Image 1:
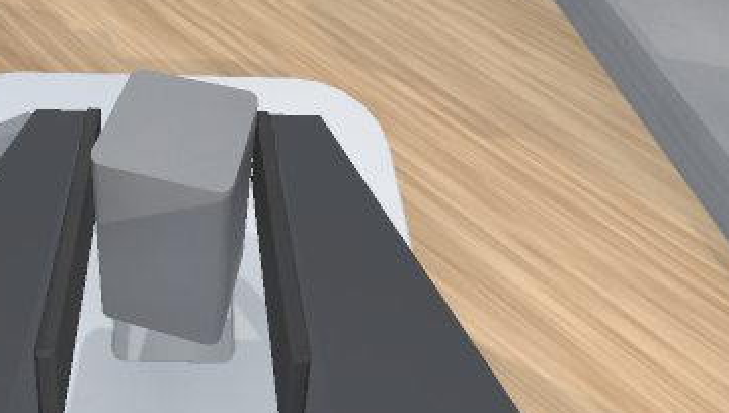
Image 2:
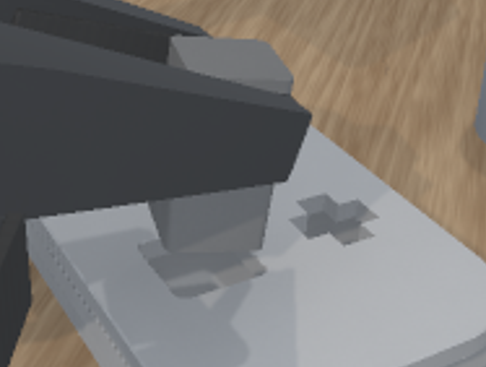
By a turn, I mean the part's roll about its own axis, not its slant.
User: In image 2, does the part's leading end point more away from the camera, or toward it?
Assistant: away
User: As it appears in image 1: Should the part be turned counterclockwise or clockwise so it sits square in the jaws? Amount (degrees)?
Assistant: 15 deg counterclockwise
